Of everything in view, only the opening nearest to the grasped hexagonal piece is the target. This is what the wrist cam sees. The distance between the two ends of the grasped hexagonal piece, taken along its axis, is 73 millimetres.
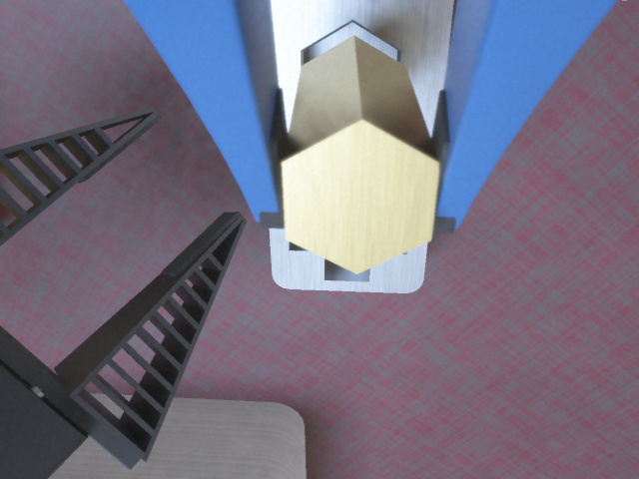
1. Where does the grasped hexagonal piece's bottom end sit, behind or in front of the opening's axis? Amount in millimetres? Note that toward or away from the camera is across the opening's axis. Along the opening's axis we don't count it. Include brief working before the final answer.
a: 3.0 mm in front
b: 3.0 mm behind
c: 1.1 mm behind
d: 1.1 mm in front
Tip at (352, 95), opening at (351, 80)
Gap along the axis ≈ 26.2 mm
Pushed straight in, it lands at (354, 72)
Its miss has a component of 8.2 px toward the viewer
Scale that way ≈ 2.75 px/mm
Offset = 8.2 / 2.75 = 3.0 mm
Final answer: a
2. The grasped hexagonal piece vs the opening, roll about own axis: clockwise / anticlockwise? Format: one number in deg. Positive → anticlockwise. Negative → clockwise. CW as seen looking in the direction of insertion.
0
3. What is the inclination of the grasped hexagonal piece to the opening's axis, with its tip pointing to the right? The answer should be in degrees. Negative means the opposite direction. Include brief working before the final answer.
Tip at (352, 95)
50 mm back along its center line: (356, 159)
If it were straight, that would be at (348, 159)
The difference has a component of 8.4 px to the right
At about 4.0 px/mm, that's 8.4 / 4.0 = 2.1 mm
Its rear end leans asin(2.1 / 50) = 2° that way, so its tip points to the left
Final answer: -2
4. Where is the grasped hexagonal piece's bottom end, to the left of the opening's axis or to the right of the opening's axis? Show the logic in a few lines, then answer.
Tip at (352, 95), opening at (351, 80)
Gap along the axis ≈ 26.2 mm
Pushed straight in, it lands at (354, 72)
Its miss has a component of 2.2 px to the right
Scale that way ≈ 2.76 px/mm
Offset = 2.2 / 2.76 = 0.8 mm
Final answer: right
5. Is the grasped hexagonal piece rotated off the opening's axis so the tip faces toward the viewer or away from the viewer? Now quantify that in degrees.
0°
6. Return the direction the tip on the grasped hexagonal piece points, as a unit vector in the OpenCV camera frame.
[0.03, -0.53, 0.85]
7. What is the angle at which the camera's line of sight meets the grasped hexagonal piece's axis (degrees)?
18
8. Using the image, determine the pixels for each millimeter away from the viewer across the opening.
2.7
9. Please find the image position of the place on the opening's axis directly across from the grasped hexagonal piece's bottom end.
(349, 104)
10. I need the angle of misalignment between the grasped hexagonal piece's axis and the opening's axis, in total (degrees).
2
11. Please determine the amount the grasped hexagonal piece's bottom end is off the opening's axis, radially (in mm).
3.1
